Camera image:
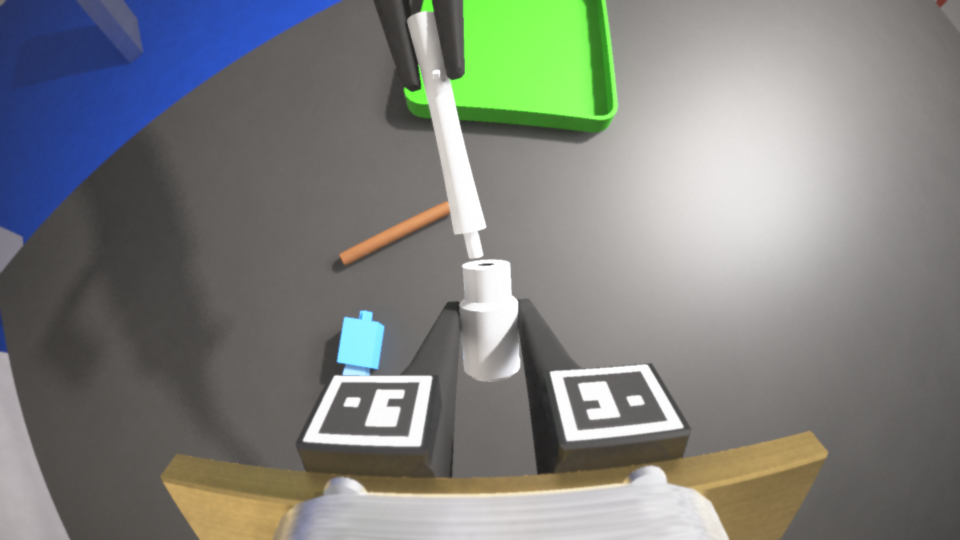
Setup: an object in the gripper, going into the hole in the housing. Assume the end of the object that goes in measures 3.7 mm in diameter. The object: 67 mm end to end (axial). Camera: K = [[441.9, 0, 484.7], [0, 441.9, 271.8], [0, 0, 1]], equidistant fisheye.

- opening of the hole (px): (486, 264)
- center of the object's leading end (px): (475, 256)
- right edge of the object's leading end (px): (482, 255)
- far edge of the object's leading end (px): (475, 255)
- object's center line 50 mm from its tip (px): (435, 74)
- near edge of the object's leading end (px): (475, 257)
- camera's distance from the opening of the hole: 10.8 cm
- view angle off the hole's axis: 79.2°
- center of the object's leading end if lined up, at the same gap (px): (486, 263)
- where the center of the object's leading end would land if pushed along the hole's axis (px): (475, 258)
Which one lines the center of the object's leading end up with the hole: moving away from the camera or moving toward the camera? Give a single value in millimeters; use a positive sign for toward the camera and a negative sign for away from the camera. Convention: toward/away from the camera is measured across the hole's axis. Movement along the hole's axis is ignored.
10
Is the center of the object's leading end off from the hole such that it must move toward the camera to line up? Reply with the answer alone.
yes
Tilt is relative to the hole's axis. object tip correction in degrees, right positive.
-9.2
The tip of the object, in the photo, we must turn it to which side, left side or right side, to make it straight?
left
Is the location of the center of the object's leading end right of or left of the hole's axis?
left
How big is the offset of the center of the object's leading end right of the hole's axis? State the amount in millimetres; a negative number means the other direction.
-2
